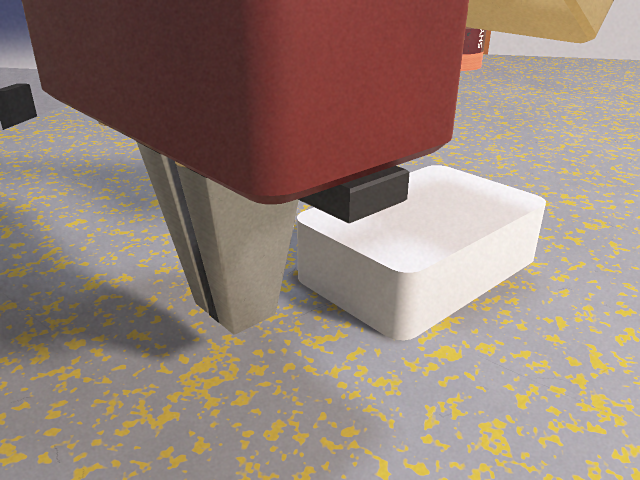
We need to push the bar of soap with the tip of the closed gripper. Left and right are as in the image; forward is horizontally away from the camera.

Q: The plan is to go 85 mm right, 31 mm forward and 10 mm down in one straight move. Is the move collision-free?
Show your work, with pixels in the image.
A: Path of the gripper's tip: (234, 310) to (516, 281)
Height above the table: 17 mm to 7 mm
After 34 mm, a finger hits the bar of soap at (391, 268).
Answer: No
